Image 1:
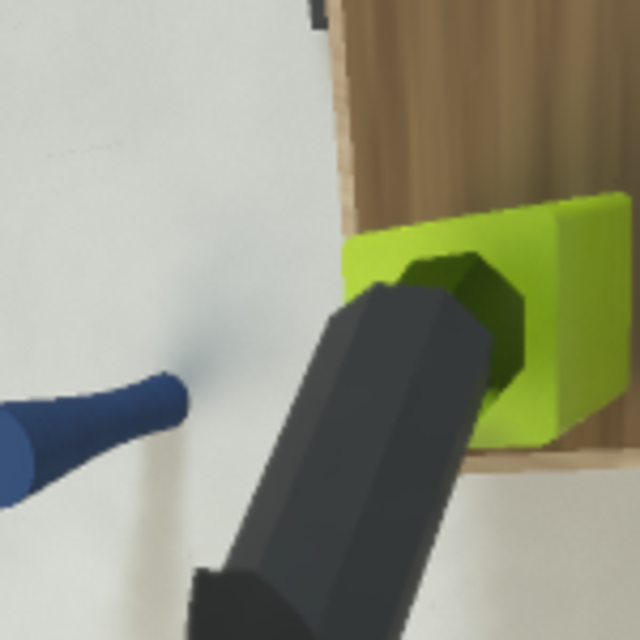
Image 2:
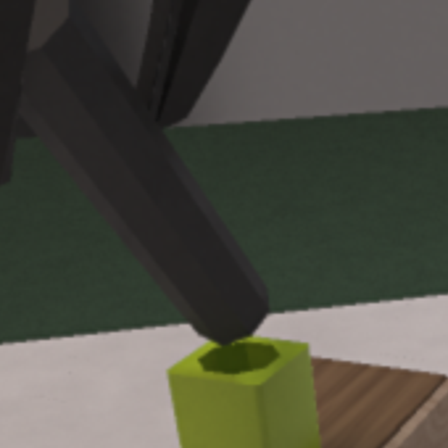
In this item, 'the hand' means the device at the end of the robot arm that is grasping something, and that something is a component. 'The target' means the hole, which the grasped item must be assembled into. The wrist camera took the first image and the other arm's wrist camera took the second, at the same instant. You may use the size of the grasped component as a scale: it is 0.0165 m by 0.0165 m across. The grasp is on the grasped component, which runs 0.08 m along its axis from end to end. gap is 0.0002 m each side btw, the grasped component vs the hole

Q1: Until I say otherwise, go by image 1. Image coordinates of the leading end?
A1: (409, 352)
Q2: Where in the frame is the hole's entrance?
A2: (446, 339)
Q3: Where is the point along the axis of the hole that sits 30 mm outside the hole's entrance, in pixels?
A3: (330, 383)
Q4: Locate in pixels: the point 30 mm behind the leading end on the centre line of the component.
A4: (320, 582)
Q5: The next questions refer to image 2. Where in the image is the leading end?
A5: (232, 311)
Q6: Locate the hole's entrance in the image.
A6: (239, 357)
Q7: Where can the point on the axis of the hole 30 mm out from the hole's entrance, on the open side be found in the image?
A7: (219, 224)
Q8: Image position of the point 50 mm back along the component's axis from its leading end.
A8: (115, 151)
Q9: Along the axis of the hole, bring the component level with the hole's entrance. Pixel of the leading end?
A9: (239, 357)
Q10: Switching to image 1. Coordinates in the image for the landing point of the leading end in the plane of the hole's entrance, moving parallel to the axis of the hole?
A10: (446, 338)
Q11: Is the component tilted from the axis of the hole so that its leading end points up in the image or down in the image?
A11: Up
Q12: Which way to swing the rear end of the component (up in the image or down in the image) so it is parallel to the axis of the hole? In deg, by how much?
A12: Up, 34°
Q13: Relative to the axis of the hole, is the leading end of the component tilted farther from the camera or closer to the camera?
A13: Closer
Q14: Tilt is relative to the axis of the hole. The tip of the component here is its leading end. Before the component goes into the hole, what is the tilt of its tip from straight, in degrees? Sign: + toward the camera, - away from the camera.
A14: +9°
